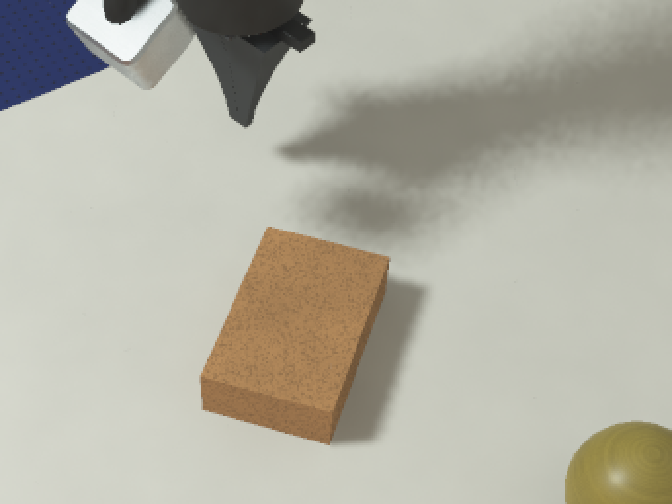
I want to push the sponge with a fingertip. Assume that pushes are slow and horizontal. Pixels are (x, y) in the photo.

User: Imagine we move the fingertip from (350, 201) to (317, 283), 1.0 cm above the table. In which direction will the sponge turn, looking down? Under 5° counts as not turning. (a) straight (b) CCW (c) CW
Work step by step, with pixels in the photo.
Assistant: In the photo, it goes mostly down.
The center of mass is at (297, 332).
The push's line passes through the center of mass.
Pushing down, through the center of mass, slides it with almost no turn.
Answer: a
